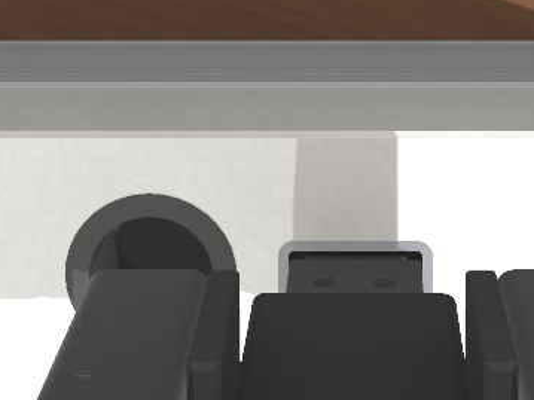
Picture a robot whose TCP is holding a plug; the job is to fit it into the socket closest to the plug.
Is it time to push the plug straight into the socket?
Yes. It's lined up and straight, so guide it straight in.
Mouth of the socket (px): (355,275)
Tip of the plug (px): (355,282)
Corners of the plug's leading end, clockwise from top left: (289,258), (420,259), (420,305), (289,305)
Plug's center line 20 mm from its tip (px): (353,382)
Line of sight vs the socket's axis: 22°
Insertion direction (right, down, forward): [0.00, -0.17, 0.98]
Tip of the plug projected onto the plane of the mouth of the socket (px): (355,276)
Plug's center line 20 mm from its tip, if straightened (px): (355,382)
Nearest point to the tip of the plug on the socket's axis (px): (355,281)
